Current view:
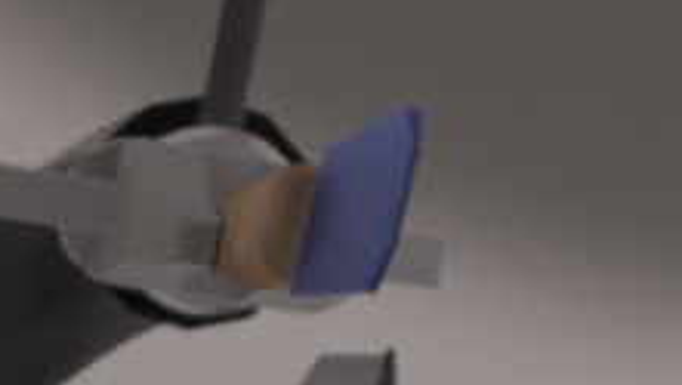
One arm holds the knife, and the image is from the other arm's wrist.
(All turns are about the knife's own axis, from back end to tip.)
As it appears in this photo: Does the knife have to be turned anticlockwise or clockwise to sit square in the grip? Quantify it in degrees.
anticlockwise, 4°
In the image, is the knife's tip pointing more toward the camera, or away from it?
toward
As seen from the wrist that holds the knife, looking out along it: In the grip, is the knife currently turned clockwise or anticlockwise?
anticlockwise
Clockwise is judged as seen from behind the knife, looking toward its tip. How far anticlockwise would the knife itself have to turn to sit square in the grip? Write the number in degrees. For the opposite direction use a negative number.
-4
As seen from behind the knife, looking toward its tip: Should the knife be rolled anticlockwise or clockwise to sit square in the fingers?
clockwise
